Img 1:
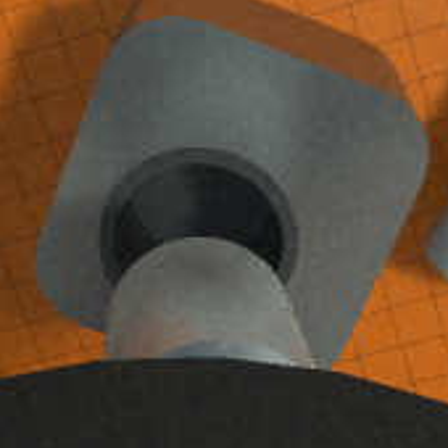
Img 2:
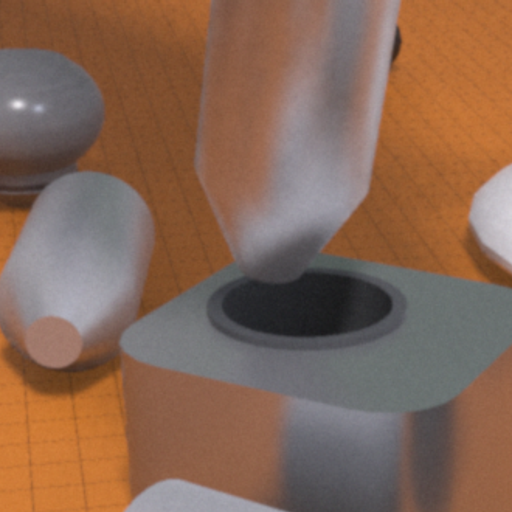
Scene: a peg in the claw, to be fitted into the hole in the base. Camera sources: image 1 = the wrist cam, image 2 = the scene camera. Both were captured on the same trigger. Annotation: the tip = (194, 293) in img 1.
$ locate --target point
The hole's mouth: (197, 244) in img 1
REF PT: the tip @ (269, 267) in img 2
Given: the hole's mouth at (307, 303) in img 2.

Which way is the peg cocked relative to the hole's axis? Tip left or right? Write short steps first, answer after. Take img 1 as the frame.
Tip at (194, 293)
20 mm back along its center line: (201, 339)
If it were straight, that would be at (188, 362)
The difference has a component of 11.0 px right
At about 7.64 px/mm, that's 11.0 / 7.64 = 1.4 mm
Its rear end leans asin(1.4 / 20) = 4° that way, so its tip points left
Answer: Left
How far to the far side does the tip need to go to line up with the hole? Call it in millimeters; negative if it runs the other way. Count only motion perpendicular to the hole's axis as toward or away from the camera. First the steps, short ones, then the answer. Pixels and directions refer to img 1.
Img 1: tip at (194, 293), hole at (197, 244)
Img 2: tip at (269, 267), hole at (307, 303)
Let g be the gap along the axis, d the offset away from img 1's camera, and s the offset to the right in img 1
s ≈ 0.2 mm
In img 1 it looks 7.3 mm out along the axis: 0.41 g + 0.91 d = 7.3
In img 2 it looks 5.3 mm out along the axis: 0.93 g + 0.08 d - 0.37 s = 5.3
Solving: g = 5.3 mm, d = 5.6 mm
Answer: -5.6
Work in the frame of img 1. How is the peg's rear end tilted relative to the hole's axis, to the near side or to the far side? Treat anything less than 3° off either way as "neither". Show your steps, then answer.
If it were straight, the peg would be seen about 27° from end-on
It's seen about 18° from end-on
Its rear end leans 27 - 18 = 9° to the near side, so its tip points to the far side
Answer: Near side
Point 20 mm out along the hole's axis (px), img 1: (192, 305)
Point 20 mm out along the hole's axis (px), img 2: (305, 173)
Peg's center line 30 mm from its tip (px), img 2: (295, 74)
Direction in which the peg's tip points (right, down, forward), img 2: [-0.16, 0.82, 0.55]
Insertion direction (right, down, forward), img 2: [-0.01, 0.88, 0.47]
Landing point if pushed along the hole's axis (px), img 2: (270, 301)
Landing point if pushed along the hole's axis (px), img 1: (196, 277)
